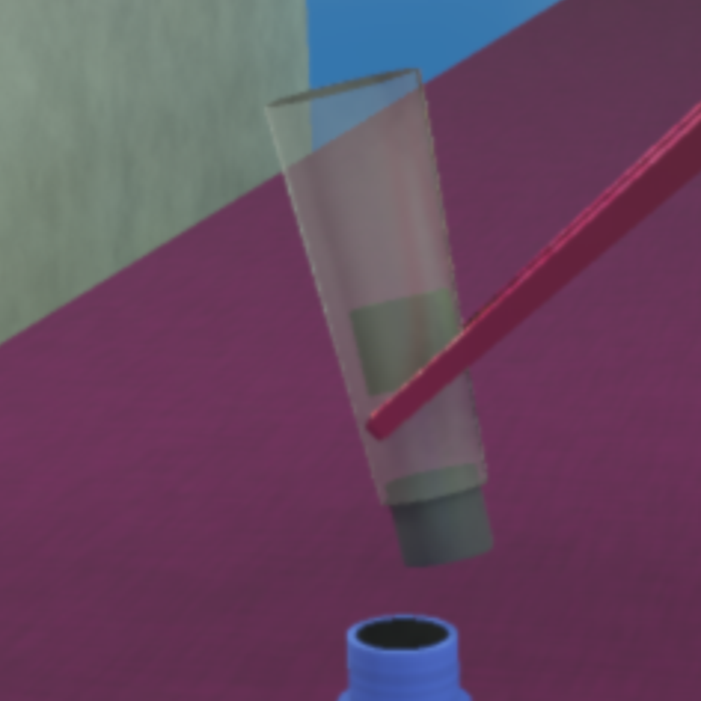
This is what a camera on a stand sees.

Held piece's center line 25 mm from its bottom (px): [415, 410]

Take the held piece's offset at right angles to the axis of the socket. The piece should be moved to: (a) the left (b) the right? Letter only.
a
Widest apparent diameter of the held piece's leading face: 88 px
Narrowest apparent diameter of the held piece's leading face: 12 px
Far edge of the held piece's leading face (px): [450, 550]
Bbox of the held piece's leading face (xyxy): [405, 546, 492, 567]
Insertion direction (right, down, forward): [0.06, 0.97, 0.25]
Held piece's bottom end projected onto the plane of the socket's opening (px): [450, 627]

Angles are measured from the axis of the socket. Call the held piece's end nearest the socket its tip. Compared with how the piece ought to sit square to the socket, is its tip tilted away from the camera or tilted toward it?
Toward it

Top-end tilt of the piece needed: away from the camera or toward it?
The top end needs tilting 11.3° toward the camera.

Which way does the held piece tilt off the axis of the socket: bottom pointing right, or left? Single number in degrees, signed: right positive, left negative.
11.2

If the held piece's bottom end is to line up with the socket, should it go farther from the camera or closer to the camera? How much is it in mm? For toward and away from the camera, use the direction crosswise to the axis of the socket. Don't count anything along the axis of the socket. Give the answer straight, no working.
2.8 mm closer

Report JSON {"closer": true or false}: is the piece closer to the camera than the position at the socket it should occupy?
{"closer": false}
